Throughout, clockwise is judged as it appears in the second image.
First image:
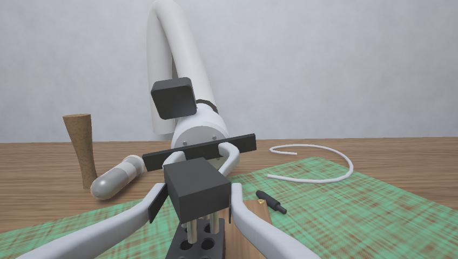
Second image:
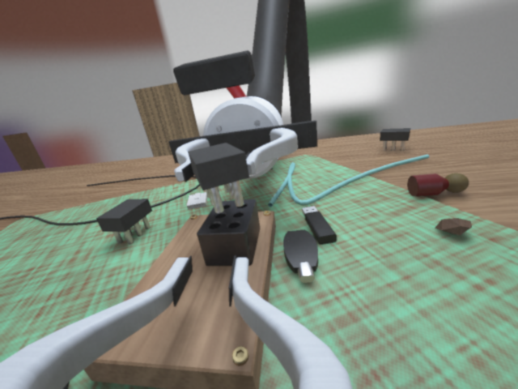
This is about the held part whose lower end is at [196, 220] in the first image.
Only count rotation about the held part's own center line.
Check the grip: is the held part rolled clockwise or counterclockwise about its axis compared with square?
counterclockwise
